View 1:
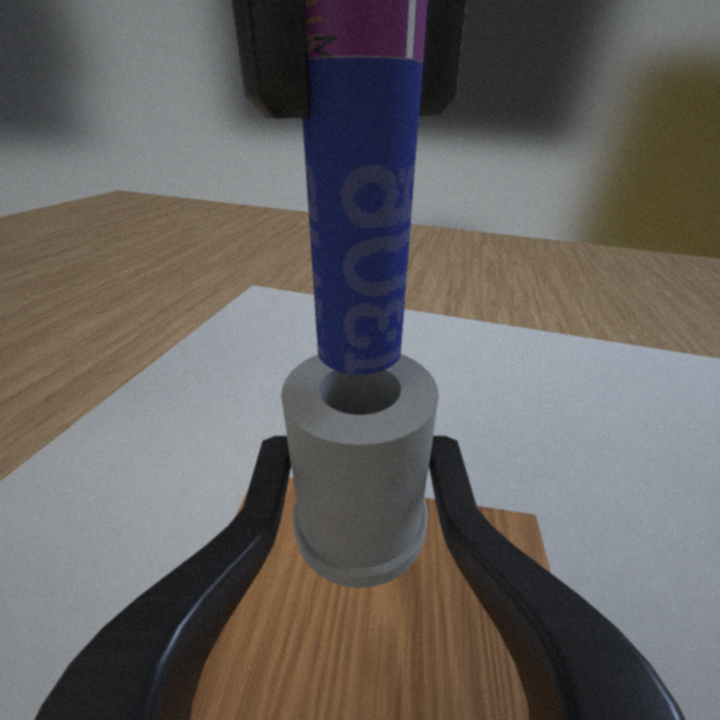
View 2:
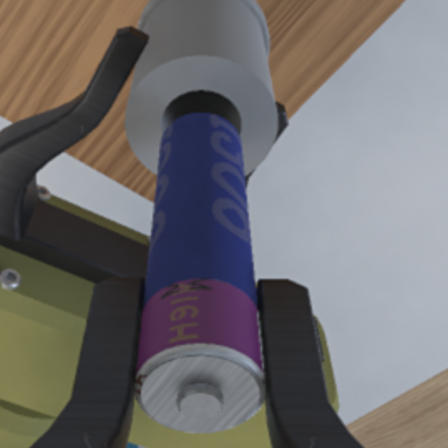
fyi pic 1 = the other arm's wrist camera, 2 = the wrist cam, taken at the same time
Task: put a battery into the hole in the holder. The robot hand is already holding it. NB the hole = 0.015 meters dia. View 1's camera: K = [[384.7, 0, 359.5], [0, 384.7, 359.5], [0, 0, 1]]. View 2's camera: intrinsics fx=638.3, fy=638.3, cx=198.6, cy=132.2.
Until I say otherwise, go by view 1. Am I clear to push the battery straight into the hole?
Yes. It's lined up and straight, so push it straight in.
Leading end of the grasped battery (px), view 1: [359, 352]
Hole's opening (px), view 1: [359, 387]
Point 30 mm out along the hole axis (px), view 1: [359, 217]
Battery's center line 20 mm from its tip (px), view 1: [359, 234]
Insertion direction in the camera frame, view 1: [0.00, 0.83, 0.55]
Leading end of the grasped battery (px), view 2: [201, 146]
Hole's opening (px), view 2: [201, 125]
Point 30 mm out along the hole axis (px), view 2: [199, 231]
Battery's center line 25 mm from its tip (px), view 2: [200, 242]
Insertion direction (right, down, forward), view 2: [0.01, -0.52, 0.85]
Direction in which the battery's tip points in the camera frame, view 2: [0.00, -0.52, 0.85]
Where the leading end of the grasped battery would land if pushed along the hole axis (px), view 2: [201, 124]
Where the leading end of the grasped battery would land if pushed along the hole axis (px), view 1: [359, 386]

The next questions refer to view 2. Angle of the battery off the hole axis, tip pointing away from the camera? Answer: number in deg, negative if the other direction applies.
0
